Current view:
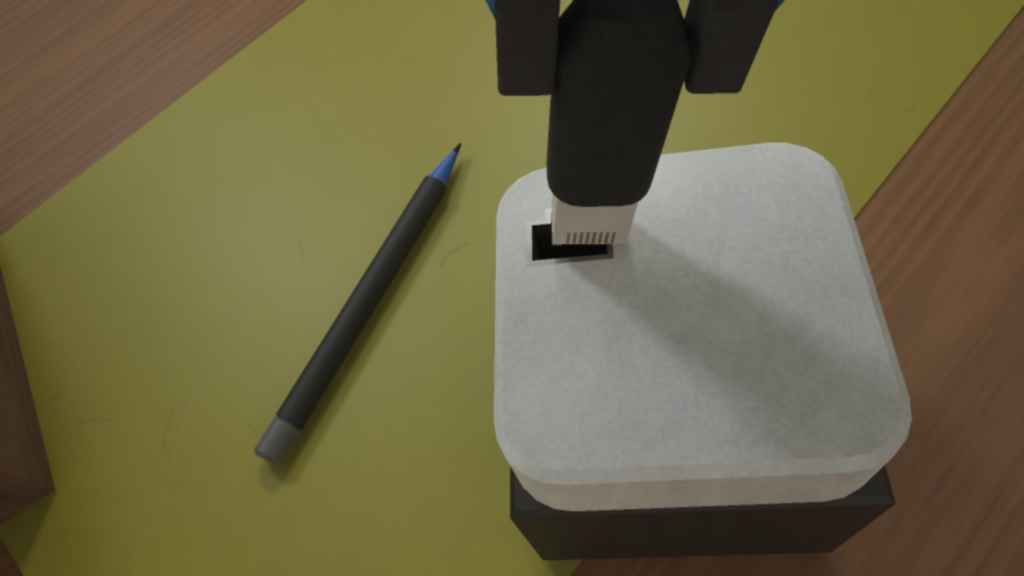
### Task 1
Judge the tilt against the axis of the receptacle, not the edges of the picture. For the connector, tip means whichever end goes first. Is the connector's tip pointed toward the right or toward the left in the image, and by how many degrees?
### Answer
Toward the left, 9°
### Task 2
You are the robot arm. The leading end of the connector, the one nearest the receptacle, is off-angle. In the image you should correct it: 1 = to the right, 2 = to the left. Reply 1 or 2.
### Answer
1
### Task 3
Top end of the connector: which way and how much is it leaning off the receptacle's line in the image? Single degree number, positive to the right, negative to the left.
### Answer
9°
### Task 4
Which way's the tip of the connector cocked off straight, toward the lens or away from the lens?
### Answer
Away
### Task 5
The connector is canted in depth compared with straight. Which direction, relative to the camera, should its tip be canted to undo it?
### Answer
Toward the camera
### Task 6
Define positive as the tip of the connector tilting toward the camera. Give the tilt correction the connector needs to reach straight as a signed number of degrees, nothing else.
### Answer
6
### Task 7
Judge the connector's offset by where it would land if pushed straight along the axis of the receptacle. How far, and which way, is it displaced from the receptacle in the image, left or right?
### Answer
3.4 mm right
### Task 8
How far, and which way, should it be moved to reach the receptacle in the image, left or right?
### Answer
3.4 mm left
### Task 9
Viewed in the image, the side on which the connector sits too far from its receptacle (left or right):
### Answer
Right
